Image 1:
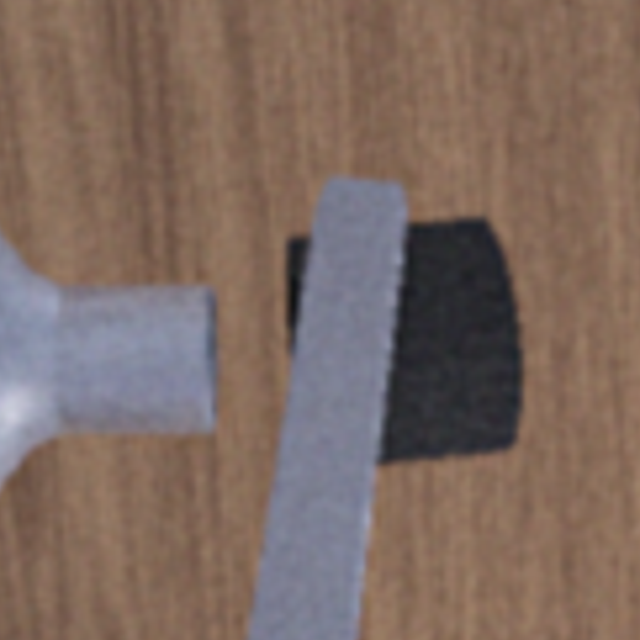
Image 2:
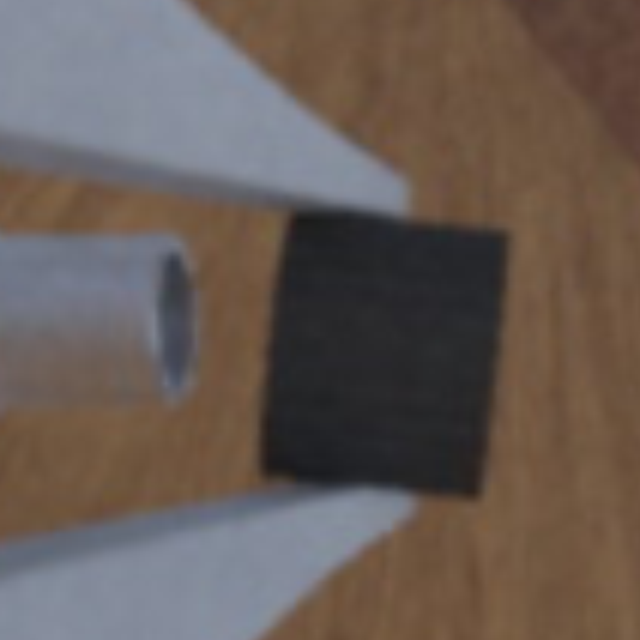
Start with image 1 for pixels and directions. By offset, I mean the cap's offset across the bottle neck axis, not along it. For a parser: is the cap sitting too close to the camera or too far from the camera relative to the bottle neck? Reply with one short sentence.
It is too far from the camera.
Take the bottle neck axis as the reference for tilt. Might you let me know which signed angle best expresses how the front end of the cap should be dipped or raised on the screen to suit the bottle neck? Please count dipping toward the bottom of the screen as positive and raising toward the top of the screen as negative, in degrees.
-6°
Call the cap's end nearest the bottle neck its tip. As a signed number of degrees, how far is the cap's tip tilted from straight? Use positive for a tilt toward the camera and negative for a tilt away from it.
+8°
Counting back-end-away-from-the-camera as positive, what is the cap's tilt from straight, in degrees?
8 degrees
